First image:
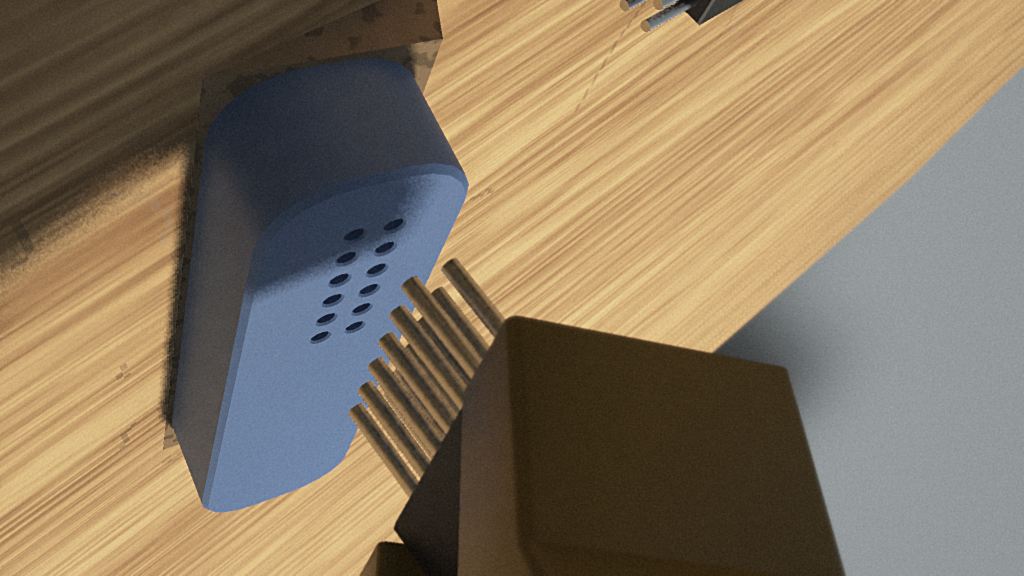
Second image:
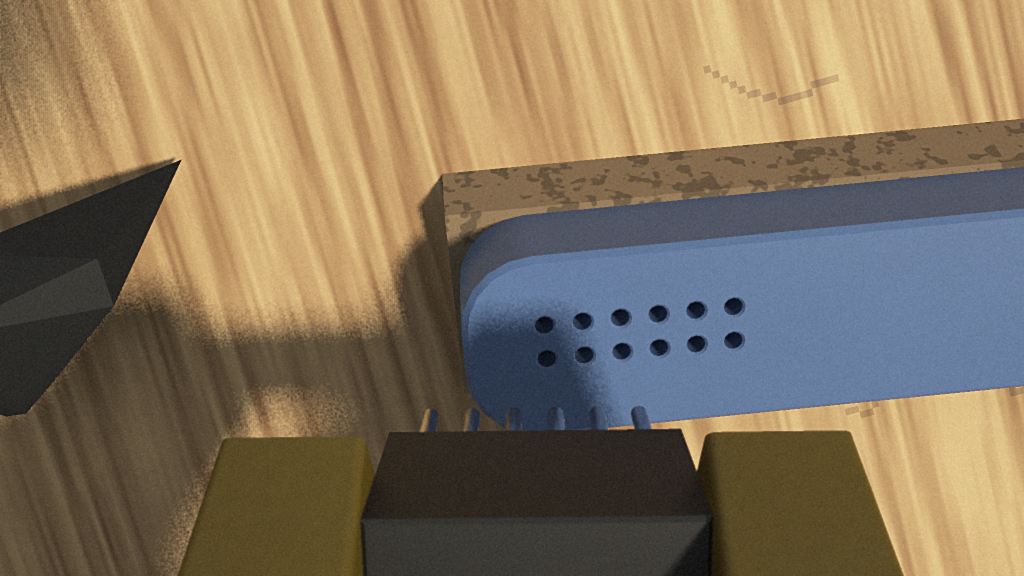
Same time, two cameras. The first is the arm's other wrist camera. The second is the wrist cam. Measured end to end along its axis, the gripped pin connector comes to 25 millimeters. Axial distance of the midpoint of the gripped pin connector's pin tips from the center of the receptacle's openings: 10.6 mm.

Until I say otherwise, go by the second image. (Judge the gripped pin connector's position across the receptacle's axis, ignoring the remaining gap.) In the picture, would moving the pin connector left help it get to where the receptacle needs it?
No
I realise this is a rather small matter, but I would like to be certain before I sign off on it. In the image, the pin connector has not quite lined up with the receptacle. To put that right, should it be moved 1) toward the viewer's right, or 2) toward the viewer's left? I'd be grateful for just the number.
1
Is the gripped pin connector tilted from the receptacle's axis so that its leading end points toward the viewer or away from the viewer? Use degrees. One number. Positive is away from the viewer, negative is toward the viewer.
+11
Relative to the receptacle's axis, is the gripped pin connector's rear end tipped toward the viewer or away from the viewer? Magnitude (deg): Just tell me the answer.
toward, 11°
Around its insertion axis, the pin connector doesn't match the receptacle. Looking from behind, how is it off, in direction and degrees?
Clockwise by 4°
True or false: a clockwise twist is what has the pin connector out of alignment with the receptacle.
True
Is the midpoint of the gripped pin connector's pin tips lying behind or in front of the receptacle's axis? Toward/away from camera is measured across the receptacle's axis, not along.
behind
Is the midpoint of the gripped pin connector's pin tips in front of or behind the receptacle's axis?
behind
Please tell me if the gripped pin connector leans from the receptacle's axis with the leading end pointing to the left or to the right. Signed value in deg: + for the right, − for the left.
+2
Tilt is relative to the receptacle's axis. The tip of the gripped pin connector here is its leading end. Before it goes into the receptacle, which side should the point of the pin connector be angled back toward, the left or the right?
It should be angled back toward the left.
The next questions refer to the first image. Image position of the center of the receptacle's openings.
[354, 285]
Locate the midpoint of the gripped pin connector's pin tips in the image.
[399, 341]
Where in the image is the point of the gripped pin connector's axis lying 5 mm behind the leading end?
[438, 393]
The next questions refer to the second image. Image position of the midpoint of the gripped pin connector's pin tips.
[535, 434]
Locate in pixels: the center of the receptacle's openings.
[639, 333]
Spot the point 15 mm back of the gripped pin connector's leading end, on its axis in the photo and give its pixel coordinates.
[536, 511]
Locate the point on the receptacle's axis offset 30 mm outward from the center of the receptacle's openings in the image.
[712, 531]
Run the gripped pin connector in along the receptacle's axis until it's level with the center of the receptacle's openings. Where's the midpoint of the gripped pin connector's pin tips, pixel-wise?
[526, 374]
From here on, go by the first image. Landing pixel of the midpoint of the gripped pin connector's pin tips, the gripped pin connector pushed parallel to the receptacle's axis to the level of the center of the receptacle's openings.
[344, 226]
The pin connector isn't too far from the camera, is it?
No, it isn't.
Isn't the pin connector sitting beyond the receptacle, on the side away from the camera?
No
